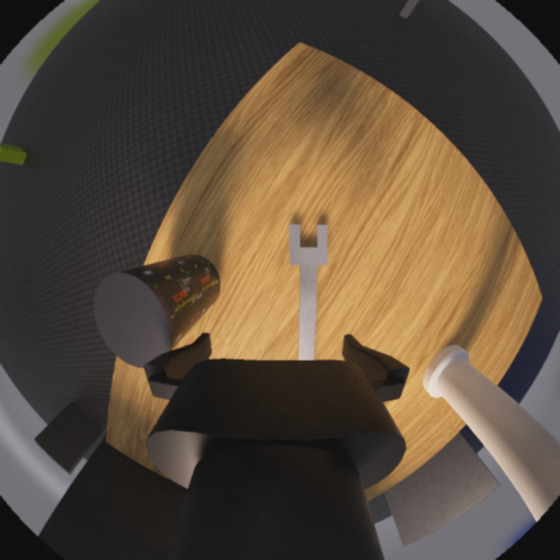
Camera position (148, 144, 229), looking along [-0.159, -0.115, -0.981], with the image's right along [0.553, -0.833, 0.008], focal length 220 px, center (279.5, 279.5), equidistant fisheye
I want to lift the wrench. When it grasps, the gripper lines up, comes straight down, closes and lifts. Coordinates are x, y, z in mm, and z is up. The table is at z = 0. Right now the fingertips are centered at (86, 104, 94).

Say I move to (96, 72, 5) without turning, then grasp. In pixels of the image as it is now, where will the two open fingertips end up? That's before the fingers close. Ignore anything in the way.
(263, 313) and (347, 313)

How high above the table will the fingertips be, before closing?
5 mm

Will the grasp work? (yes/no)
yes

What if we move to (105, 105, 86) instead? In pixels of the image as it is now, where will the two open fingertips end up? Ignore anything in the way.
(224, 319) and (354, 320)

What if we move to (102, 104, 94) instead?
(221, 327) and (356, 328)

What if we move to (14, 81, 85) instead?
(202, 406) and (306, 410)

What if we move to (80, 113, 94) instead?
(197, 343) and (328, 346)
